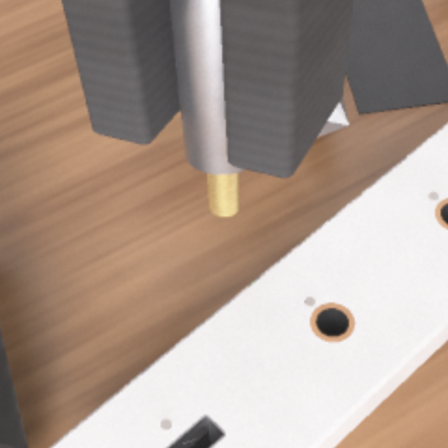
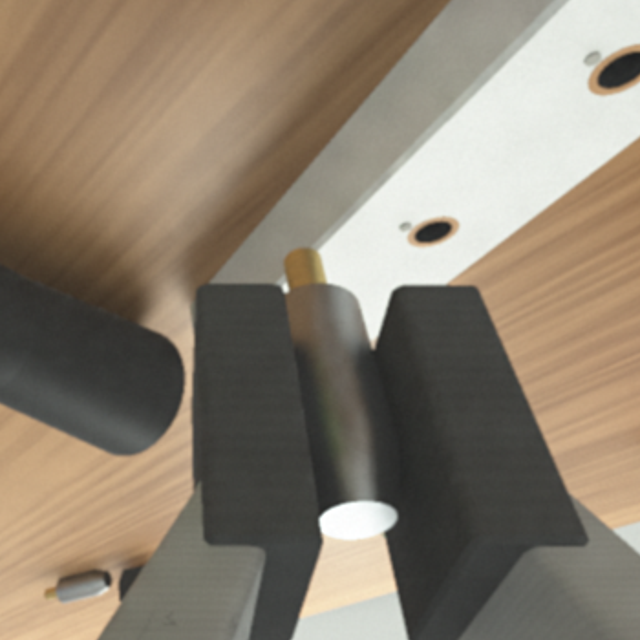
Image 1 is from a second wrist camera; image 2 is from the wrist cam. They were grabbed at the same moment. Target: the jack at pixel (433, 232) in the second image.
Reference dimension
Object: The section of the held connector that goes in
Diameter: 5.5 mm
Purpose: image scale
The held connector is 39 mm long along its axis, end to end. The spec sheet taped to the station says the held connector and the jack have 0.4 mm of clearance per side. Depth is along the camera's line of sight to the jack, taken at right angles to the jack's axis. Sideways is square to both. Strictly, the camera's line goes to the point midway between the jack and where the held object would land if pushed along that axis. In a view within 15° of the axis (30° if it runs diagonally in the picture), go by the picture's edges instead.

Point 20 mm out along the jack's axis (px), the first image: [350, 253]
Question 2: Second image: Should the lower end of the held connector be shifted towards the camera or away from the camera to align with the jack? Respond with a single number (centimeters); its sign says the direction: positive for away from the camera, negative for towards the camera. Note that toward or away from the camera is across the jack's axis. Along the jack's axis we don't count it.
1.81
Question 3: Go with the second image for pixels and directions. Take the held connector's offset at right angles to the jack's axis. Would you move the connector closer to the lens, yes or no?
No
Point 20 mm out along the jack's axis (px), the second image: [476, 340]
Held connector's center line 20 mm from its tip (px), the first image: [219, 95]
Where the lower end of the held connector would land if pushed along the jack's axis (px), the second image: [289, 211]
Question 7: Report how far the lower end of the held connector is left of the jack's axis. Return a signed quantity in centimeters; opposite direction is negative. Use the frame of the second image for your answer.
1.97
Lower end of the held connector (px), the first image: [224, 211]
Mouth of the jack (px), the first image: [332, 322]
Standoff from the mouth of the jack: 0.84 cm
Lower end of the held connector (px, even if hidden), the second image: [301, 257]
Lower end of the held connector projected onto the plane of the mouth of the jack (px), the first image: [226, 242]
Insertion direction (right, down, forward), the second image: [-0.12, -0.81, 0.58]
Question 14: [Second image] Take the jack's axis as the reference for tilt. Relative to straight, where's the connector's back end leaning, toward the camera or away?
It's leaning toward the camera.
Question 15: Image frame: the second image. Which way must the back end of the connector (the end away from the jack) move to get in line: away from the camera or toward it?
Away from the camera
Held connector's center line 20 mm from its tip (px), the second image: [325, 370]
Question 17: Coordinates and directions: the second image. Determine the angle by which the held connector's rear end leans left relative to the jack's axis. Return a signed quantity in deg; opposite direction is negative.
0.4
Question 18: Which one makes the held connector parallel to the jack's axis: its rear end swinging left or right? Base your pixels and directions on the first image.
Right
